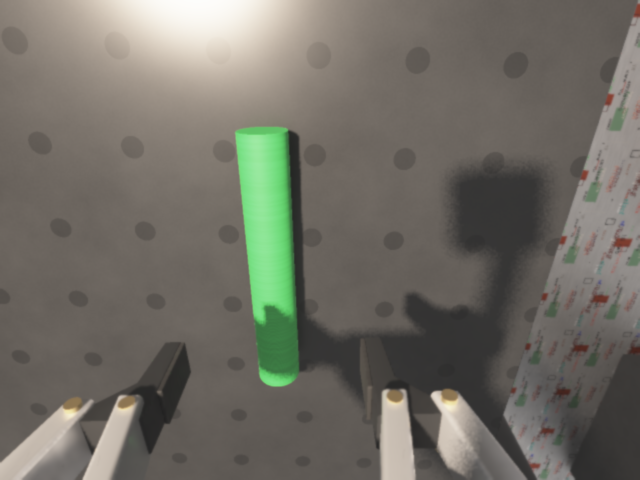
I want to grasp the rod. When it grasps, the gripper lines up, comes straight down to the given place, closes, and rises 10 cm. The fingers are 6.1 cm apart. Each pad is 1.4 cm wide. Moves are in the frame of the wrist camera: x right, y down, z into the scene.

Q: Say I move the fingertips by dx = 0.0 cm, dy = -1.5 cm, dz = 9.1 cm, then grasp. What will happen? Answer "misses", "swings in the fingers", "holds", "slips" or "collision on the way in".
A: holds

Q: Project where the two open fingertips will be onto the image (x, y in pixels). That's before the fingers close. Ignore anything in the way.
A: [240, 286] and [344, 283]

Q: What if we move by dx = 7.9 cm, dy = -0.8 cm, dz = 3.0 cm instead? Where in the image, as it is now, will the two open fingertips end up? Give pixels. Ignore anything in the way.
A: [394, 318] and [536, 314]

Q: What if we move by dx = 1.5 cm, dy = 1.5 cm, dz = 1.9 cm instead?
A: [241, 379] and [392, 376]
